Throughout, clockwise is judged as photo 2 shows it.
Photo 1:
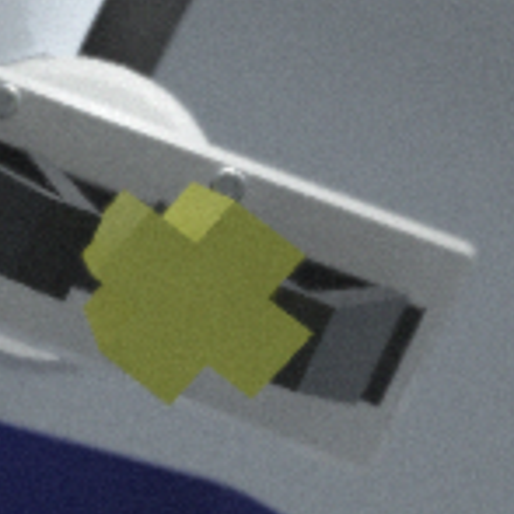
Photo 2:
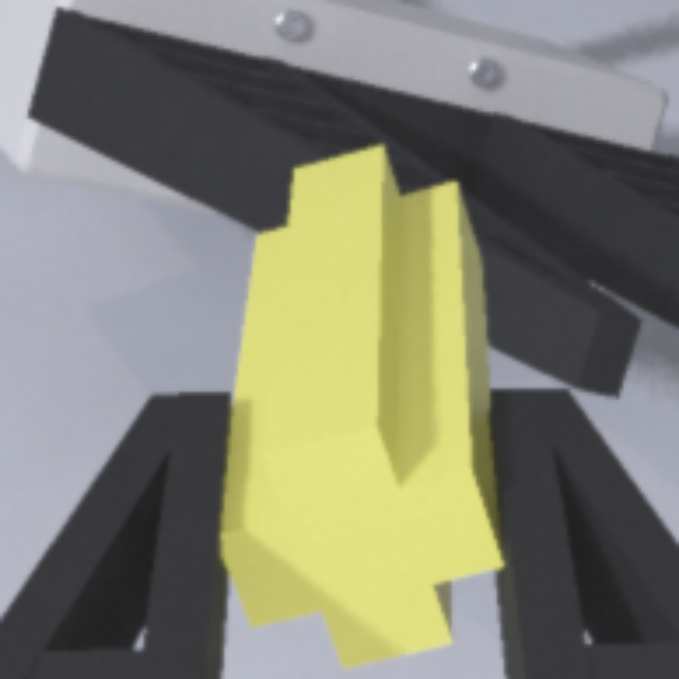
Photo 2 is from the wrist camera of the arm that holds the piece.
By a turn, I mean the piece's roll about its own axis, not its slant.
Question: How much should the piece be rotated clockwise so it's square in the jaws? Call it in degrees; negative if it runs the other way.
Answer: 17
